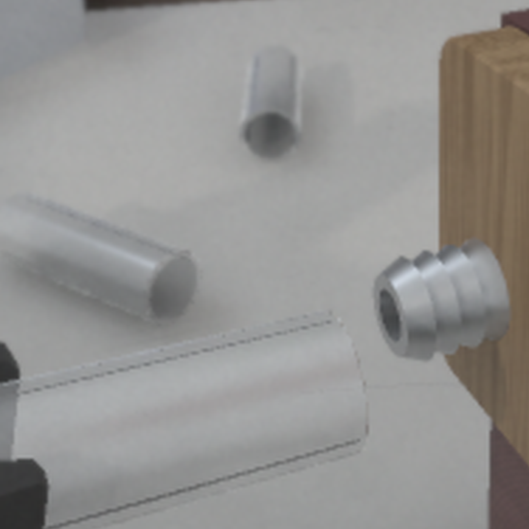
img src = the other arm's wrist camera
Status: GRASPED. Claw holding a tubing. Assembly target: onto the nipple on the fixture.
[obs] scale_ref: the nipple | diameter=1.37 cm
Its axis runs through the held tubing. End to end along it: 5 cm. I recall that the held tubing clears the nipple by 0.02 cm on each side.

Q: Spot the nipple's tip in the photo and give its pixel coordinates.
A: [389, 315]

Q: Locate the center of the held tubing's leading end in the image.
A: [341, 381]

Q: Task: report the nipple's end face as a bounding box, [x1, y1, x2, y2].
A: [373, 274, 407, 356]

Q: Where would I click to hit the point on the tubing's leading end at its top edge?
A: [325, 310]

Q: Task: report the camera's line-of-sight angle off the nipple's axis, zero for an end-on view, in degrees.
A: 71°

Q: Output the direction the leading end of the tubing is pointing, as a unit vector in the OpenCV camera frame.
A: [0.89, -0.15, 0.43]

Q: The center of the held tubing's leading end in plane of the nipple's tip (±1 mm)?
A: No

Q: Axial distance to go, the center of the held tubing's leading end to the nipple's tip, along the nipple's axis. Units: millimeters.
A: 10.8 mm

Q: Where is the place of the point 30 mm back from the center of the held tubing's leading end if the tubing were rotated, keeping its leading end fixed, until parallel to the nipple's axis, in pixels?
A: [70, 462]

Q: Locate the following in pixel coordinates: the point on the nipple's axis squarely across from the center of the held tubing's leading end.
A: [309, 337]

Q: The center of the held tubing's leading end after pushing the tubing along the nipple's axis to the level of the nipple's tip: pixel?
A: [426, 356]

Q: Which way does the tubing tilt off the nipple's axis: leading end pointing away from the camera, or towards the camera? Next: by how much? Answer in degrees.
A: Away, 2°

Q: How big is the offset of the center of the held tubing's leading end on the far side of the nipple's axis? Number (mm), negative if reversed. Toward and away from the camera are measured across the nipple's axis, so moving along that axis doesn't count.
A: -8.8

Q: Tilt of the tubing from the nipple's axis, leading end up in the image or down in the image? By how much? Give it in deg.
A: Down, 2°

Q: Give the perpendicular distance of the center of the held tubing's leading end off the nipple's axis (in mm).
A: 10.6 mm
